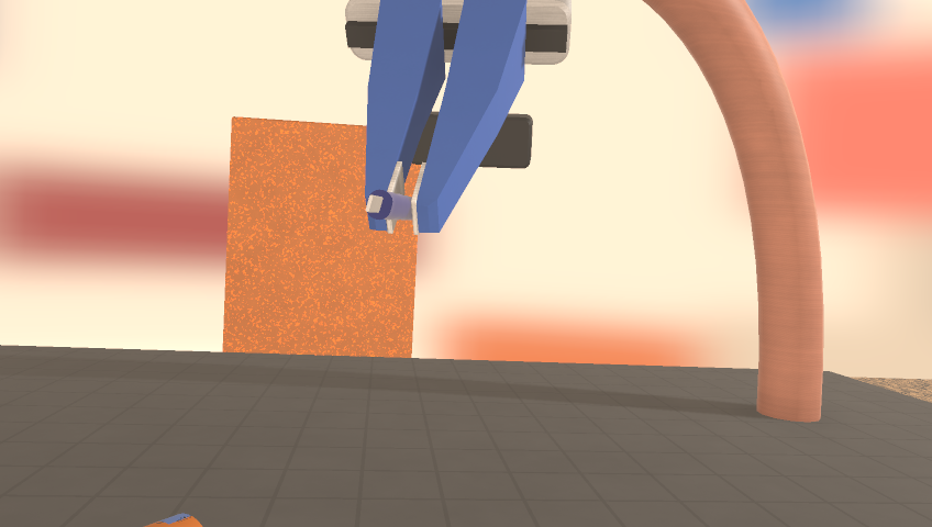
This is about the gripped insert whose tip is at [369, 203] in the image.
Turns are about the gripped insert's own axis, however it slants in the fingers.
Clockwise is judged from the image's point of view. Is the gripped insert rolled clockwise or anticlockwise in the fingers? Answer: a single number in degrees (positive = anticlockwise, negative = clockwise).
-14

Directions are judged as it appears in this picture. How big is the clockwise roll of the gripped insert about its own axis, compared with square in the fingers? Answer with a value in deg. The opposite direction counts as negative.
14

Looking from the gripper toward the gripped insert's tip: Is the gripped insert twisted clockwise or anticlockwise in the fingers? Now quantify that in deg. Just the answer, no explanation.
Anticlockwise, 14°

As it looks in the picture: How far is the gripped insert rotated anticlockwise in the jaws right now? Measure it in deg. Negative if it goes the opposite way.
-14
